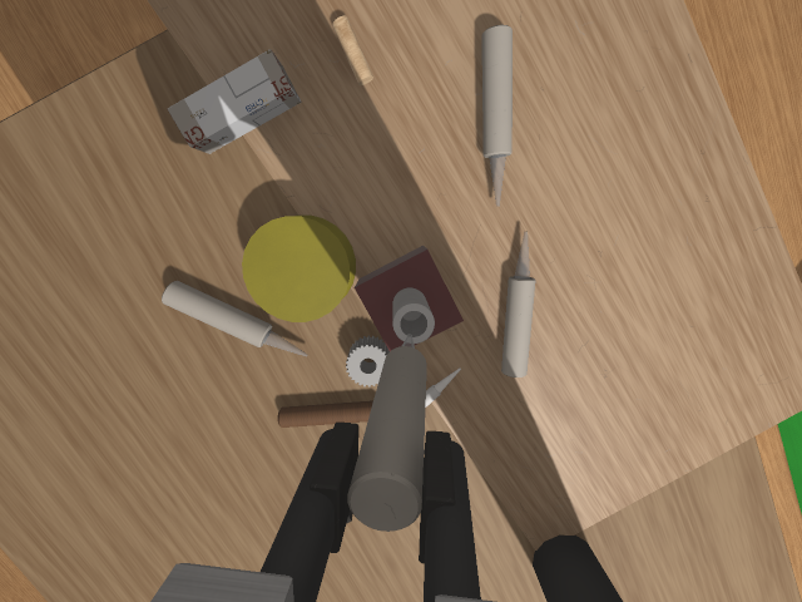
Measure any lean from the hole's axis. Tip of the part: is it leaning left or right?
Right.
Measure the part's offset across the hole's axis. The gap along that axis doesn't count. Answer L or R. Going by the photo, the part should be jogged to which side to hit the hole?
R
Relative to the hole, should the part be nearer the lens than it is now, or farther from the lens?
Nearer
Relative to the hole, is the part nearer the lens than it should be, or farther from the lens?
Farther
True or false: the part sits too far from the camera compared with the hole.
True
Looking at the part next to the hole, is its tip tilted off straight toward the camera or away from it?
Its tip is tilted off toward the camera.
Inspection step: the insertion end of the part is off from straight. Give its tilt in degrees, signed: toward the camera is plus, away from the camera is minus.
4.2°
